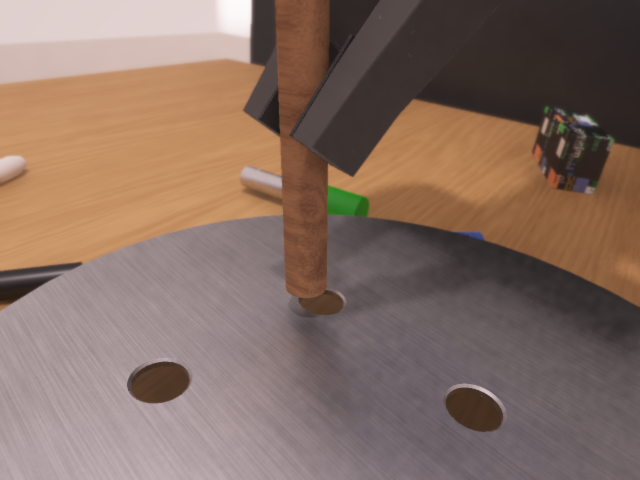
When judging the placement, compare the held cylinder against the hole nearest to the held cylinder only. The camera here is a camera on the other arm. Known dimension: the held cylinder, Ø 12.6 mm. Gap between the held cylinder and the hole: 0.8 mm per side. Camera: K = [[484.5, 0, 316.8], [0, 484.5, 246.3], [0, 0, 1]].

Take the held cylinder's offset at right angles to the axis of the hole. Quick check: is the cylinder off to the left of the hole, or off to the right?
It's off to the left.
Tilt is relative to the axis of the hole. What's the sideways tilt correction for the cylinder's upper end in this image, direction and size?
Right, 5°
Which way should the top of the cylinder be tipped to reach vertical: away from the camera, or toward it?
toward
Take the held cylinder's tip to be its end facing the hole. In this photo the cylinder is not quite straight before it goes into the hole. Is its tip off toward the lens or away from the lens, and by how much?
Toward the lens, 2°
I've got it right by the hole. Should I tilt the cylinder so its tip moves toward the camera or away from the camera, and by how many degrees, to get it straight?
Tip away from the camera, 2°
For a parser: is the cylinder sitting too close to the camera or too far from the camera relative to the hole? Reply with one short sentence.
It is too close to the camera.
